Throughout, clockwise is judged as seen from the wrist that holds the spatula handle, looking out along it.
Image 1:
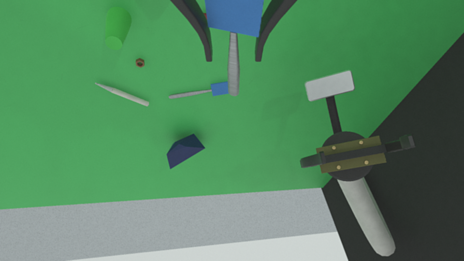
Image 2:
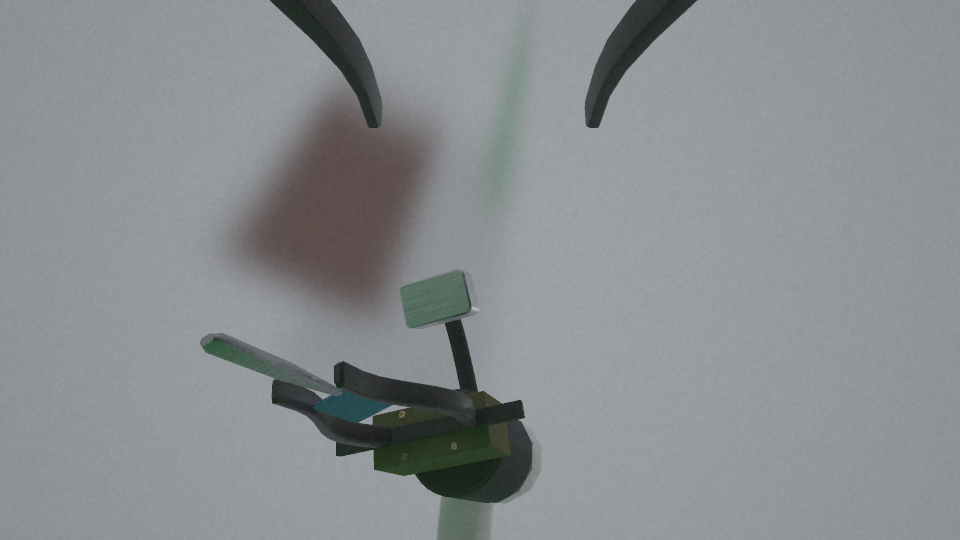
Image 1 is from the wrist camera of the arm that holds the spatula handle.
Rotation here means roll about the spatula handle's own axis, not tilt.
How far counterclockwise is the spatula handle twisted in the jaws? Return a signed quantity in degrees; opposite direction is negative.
-14

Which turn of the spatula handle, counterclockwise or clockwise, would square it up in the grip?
Counterclockwise

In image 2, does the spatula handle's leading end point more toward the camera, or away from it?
Toward
